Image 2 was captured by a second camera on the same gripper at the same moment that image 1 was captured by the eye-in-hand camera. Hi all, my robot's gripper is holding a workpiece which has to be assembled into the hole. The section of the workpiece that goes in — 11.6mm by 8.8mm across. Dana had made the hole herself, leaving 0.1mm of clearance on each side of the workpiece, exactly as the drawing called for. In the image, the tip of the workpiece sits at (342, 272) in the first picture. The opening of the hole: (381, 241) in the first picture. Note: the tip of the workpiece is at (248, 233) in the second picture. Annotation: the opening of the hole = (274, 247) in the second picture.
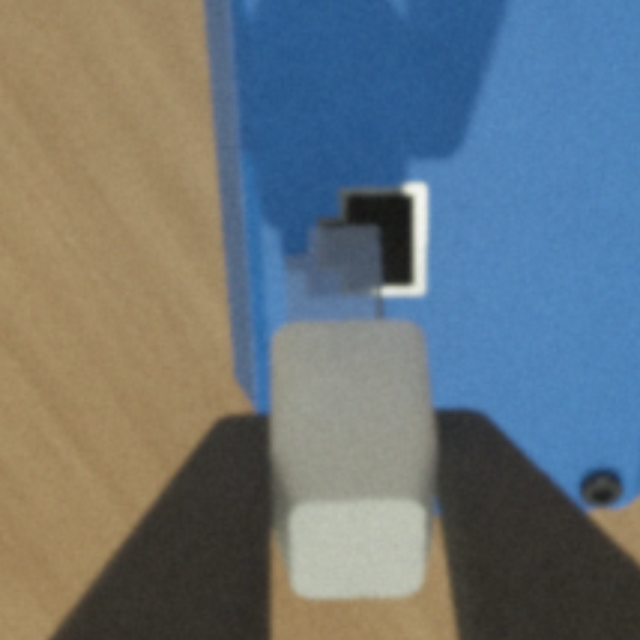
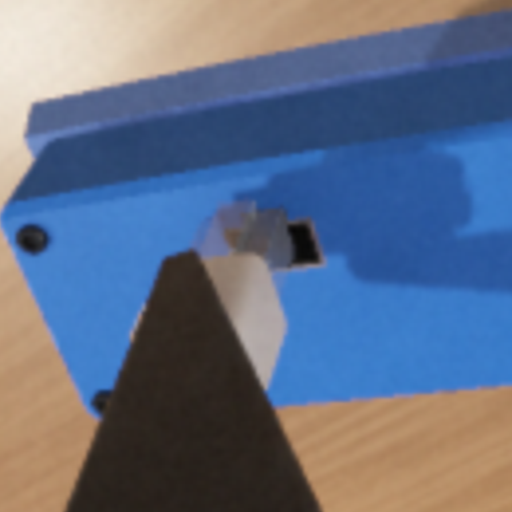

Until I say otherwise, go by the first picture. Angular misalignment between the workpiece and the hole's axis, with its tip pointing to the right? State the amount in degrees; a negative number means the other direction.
0
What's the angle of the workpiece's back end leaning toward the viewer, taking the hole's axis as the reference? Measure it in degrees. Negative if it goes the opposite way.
0
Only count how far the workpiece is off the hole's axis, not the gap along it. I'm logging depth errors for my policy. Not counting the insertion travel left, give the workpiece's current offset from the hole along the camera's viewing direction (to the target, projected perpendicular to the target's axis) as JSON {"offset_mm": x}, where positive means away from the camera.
{"offset_mm": 2.0}
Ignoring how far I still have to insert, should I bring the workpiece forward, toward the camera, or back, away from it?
I should bring it forward.
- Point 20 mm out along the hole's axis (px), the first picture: (394, 382)
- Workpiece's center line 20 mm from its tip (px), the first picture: (350, 417)
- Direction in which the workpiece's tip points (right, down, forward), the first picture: [-0.02, -0.63, 0.78]
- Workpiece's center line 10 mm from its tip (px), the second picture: (232, 275)
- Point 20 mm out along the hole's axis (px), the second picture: (243, 335)
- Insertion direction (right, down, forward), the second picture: [0.33, -0.61, 0.72]
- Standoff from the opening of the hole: 1.8 mm
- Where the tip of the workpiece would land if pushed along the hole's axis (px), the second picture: (251, 226)
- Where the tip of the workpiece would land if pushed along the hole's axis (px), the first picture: (341, 261)
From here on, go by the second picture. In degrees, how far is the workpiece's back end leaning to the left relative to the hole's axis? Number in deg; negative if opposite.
0
